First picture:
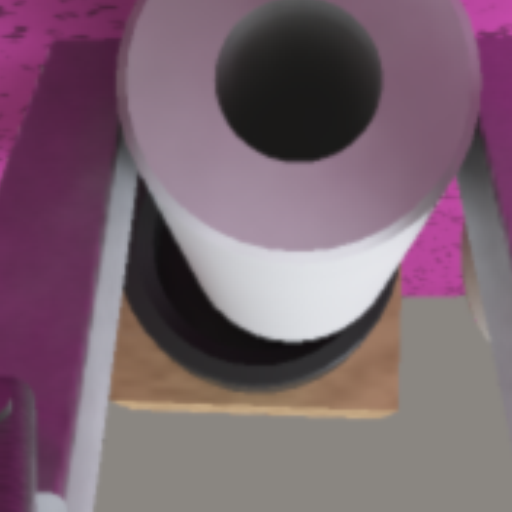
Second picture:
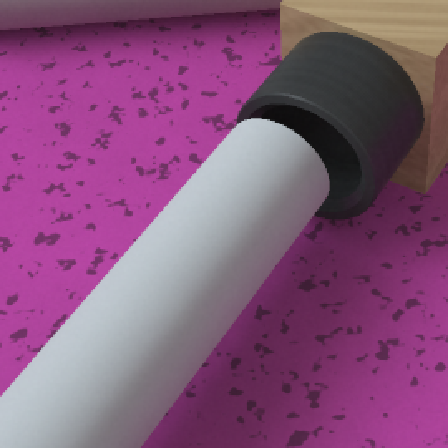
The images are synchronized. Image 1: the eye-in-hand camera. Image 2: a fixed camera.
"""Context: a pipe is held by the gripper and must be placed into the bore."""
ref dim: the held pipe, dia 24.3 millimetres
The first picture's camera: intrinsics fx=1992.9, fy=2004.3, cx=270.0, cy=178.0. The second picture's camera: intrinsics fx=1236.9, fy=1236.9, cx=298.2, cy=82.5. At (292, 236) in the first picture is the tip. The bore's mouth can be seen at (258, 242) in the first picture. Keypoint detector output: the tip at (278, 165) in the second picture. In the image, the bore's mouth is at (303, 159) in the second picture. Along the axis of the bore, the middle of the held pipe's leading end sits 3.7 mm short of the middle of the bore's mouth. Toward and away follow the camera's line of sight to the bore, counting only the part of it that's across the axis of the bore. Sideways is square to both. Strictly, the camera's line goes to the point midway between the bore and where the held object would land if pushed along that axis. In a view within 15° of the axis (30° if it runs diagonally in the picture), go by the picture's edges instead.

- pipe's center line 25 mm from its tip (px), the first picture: (293, 212)
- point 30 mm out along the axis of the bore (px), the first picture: (257, 211)
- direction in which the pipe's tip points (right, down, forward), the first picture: [0.01, 0.13, 0.99]
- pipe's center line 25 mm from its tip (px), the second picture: (214, 244)
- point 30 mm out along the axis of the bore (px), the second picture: (227, 255)
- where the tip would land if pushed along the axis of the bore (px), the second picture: (287, 154)
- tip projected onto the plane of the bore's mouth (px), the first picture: (292, 240)
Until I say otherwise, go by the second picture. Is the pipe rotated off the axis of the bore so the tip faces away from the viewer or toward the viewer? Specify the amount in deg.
1 degree away
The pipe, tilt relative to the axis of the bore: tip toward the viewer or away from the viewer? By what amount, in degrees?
1 degree away
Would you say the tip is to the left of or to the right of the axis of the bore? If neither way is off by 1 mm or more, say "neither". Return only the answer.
left
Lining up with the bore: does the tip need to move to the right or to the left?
right
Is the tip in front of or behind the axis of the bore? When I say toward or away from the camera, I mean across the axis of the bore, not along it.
behind
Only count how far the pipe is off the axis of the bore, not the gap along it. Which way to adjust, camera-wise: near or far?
Near.
